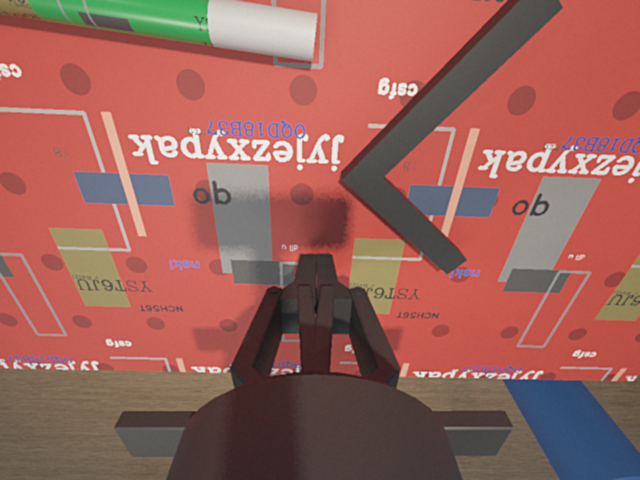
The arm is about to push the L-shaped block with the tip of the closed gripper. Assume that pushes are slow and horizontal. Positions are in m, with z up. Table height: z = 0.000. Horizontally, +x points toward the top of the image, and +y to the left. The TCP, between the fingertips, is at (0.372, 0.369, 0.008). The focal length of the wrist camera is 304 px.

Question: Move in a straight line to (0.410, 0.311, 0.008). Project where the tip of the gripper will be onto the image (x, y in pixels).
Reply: (424, 213)

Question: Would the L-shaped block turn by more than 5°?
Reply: Yes.

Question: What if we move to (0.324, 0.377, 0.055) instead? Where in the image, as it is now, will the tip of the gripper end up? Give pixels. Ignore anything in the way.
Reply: (301, 392)
